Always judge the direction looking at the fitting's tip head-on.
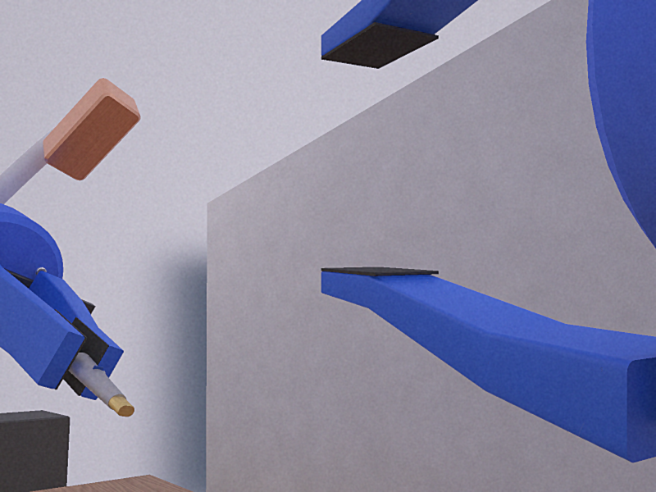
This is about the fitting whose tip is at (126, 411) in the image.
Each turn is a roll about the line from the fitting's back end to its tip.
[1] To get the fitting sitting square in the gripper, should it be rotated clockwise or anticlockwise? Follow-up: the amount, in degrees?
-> Clockwise, 6°

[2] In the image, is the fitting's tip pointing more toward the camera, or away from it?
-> Toward
